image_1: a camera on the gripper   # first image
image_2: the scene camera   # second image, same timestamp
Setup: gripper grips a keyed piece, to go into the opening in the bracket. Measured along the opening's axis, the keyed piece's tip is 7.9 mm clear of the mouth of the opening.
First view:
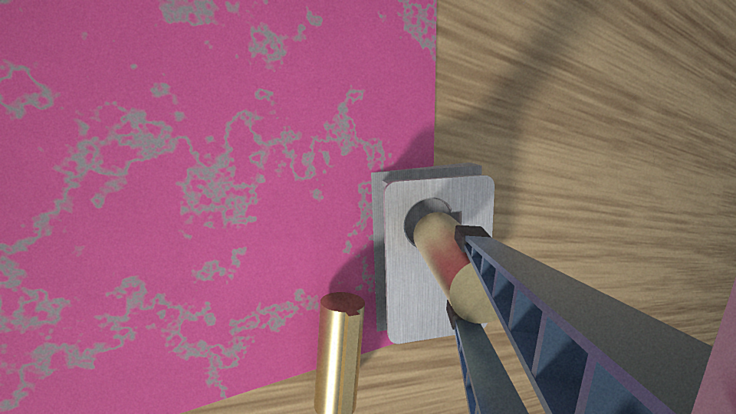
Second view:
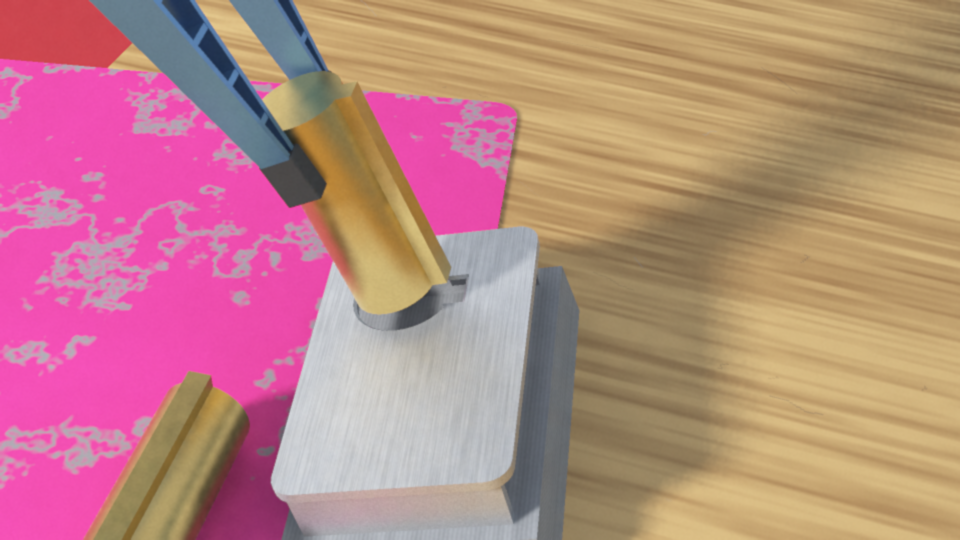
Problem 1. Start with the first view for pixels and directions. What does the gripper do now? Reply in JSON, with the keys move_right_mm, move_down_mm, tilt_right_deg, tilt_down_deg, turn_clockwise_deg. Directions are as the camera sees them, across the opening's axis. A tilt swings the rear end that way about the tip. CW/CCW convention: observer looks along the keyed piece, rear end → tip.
{"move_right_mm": -0.9, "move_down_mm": -3.8, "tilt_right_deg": 8, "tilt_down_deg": 0, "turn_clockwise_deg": -5}
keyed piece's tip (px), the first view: x=436, y=234
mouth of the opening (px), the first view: x=429, y=224
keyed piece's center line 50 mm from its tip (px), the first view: x=468, y=273
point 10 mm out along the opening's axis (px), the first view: x=436, y=229
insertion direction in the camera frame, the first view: [-0.20, -0.22, 0.96]
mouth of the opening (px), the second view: x=403, y=294
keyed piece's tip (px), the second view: x=396, y=282
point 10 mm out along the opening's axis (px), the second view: x=394, y=268
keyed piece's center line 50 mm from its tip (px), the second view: x=322, y=148
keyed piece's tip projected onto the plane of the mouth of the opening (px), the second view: x=403, y=302
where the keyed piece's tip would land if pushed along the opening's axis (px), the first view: x=430, y=230
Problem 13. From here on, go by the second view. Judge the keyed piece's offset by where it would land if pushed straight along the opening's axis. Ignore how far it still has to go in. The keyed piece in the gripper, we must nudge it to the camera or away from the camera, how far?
Away from the camera, 3.9 mm.
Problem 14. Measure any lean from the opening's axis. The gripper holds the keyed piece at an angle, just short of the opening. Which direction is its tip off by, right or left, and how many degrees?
Right, 7 degrees
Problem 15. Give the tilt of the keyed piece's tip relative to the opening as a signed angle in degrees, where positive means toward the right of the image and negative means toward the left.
+7°
